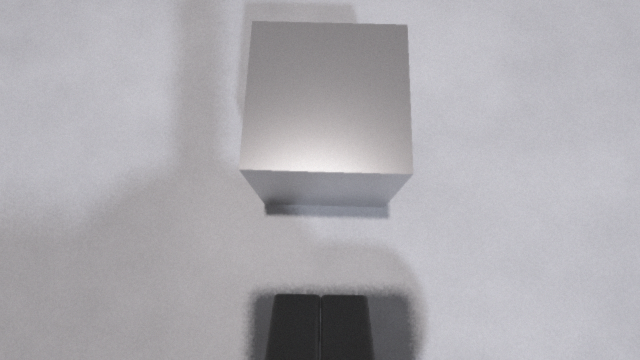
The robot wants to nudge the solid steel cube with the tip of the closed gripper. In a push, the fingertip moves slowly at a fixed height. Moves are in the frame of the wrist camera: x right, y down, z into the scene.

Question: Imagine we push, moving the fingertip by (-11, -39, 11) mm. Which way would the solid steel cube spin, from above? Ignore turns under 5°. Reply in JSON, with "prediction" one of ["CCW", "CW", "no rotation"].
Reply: {"prediction": "CW"}

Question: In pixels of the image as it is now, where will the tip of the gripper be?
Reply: (285, 170)

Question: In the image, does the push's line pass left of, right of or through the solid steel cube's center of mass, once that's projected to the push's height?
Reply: Left of it
